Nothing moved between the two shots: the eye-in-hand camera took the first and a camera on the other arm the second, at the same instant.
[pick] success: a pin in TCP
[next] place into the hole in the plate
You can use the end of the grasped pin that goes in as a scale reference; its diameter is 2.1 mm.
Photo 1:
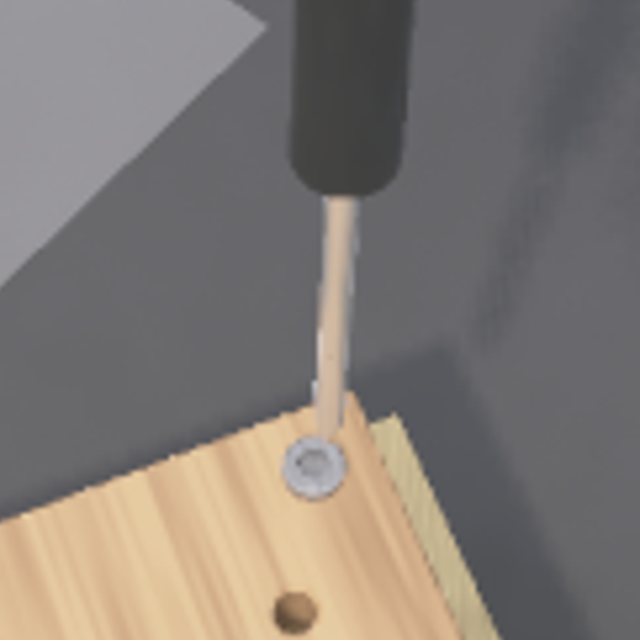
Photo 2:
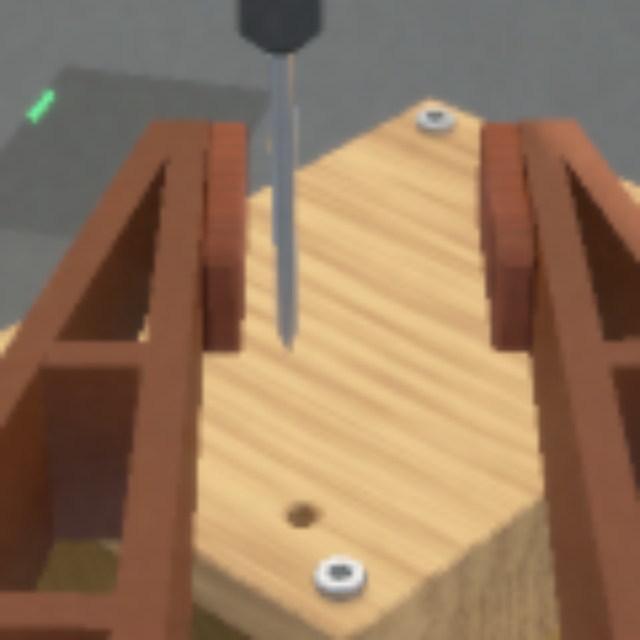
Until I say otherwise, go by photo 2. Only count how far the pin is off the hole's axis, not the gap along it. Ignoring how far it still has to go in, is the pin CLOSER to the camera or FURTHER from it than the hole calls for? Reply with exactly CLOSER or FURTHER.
CLOSER

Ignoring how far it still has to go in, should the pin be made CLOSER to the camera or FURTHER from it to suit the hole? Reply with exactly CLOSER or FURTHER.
FURTHER

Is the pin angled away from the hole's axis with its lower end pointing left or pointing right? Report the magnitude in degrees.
0°

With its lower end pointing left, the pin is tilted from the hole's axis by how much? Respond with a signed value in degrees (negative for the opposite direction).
0

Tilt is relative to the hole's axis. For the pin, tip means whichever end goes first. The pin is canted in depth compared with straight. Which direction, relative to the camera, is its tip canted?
Away from the camera

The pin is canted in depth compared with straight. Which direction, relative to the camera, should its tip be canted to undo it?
Toward the camera
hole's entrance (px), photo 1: (294, 610)
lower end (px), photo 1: (327, 442)
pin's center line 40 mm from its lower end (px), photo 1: (349, 90)
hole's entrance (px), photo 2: (302, 514)
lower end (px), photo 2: (288, 353)
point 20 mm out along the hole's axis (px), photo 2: (300, 340)
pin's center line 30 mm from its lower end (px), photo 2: (281, 66)
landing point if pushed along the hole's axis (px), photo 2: (290, 538)
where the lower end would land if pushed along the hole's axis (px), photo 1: (329, 572)

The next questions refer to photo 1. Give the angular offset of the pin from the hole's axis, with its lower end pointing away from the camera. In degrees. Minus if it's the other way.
-4
